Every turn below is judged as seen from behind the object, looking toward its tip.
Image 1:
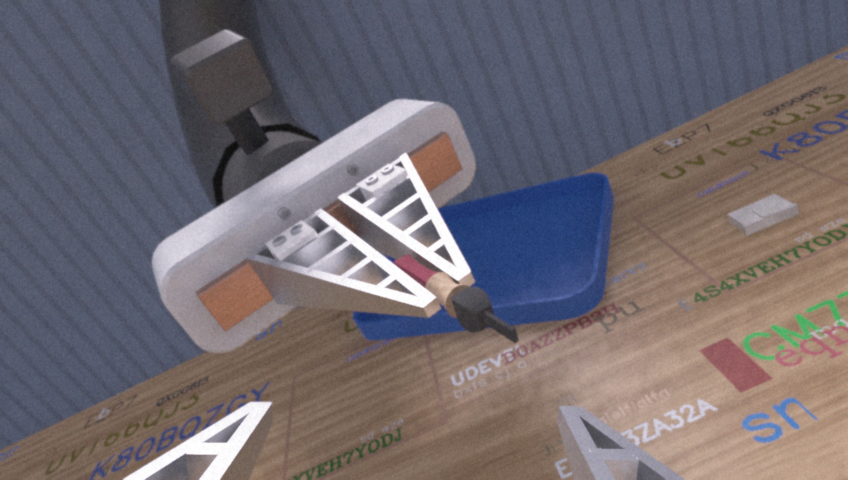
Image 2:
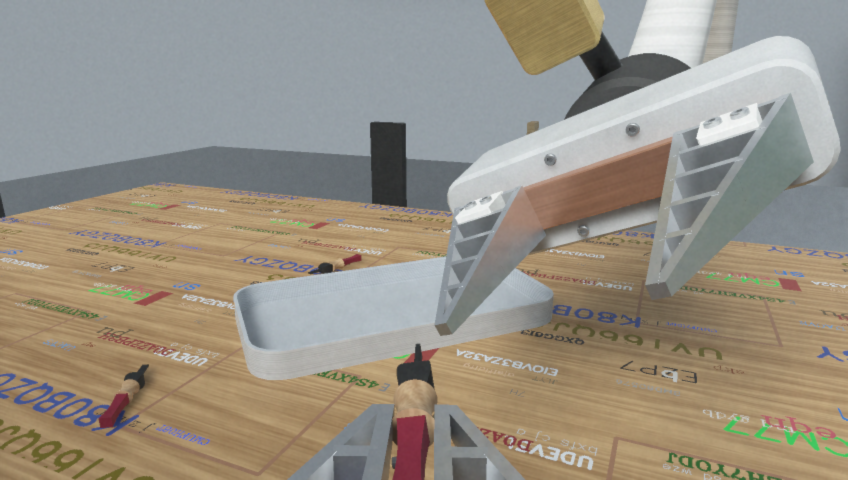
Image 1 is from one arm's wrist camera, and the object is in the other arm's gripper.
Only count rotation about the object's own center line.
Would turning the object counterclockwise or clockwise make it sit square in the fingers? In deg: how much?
Clockwise, 8 degrees
